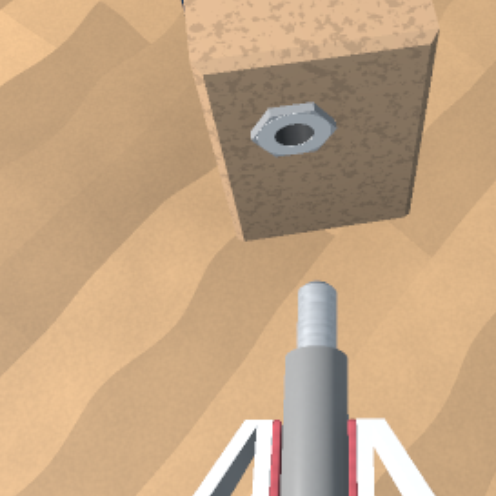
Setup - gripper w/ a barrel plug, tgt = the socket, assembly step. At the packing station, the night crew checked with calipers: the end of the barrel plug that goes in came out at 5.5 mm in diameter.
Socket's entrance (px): [294, 134]
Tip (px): [317, 287]
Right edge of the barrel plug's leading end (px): [330, 286]
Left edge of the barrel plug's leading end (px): [304, 287]
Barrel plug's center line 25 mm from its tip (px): [315, 462]
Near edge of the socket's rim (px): [292, 123]
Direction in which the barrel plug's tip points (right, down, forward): [0.00, -0.82, 0.57]
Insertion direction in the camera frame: [-0.17, -0.87, 0.46]
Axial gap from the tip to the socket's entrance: 23.7 mm
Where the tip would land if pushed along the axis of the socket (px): [294, 148]
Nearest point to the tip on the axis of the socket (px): [318, 276]
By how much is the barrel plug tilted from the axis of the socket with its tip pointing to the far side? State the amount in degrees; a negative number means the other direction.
7
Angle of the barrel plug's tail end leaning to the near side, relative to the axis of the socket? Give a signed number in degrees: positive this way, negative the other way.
7
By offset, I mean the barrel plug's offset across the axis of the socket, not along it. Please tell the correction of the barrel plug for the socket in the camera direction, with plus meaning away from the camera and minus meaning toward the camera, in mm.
-4.0 mm
